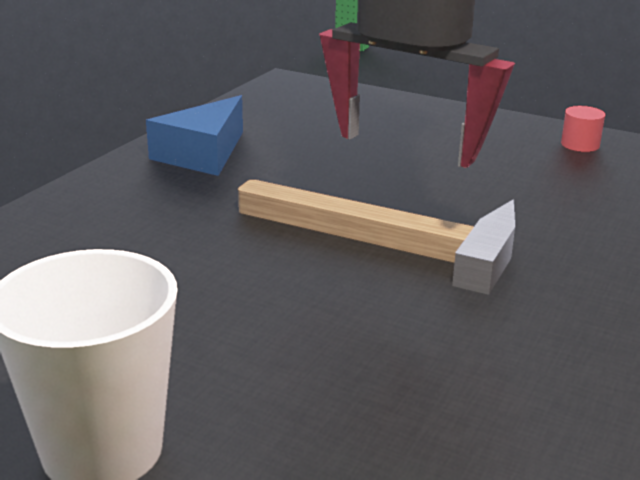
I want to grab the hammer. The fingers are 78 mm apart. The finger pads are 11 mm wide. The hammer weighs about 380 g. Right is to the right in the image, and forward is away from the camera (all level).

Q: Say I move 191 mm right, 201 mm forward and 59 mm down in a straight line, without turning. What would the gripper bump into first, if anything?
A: Nothing
